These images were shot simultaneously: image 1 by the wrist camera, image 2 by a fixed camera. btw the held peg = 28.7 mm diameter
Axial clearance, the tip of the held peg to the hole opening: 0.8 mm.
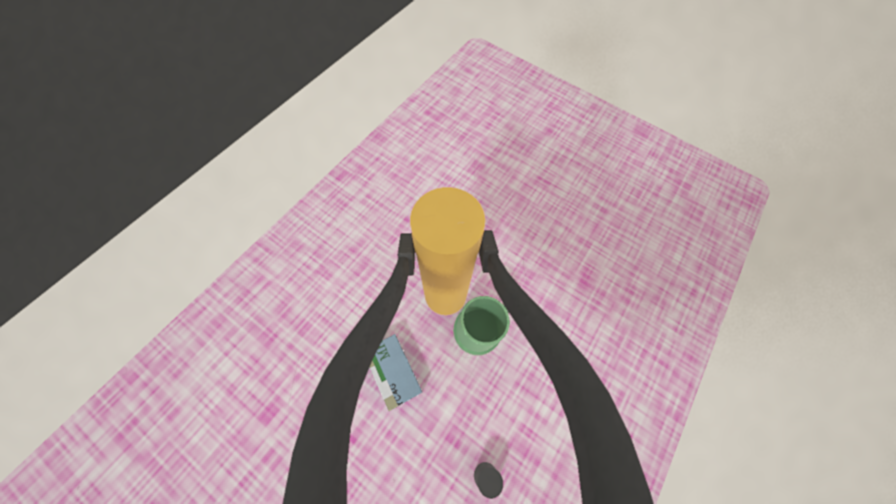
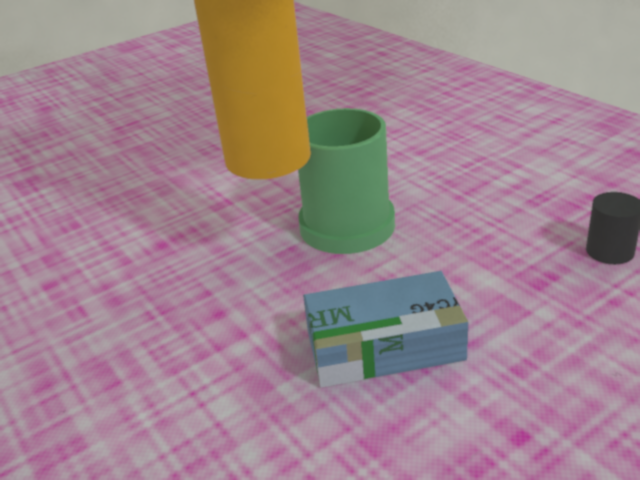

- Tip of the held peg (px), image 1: [445, 294]
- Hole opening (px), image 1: [485, 319]
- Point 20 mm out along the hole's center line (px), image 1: [490, 313]
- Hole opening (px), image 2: [339, 127]
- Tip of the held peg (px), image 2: [267, 156]
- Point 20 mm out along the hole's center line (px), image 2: [335, 73]
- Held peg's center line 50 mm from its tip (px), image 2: [245, 8]
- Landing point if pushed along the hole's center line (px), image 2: [267, 158]
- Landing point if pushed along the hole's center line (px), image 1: [445, 294]
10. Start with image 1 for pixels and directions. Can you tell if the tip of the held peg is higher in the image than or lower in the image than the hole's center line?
Higher
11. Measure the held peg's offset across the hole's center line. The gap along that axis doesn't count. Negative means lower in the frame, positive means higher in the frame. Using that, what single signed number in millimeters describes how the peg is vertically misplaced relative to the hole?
+17.0 mm
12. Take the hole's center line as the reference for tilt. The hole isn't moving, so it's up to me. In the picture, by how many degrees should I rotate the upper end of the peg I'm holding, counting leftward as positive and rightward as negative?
-2°
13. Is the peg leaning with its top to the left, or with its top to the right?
Top to the left
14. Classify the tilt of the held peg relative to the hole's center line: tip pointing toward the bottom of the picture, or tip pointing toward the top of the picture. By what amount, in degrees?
Up, 1°
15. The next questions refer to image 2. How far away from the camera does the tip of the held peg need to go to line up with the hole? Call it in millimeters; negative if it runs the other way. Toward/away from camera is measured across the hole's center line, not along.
+18.0
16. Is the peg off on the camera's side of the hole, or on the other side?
the camera's side
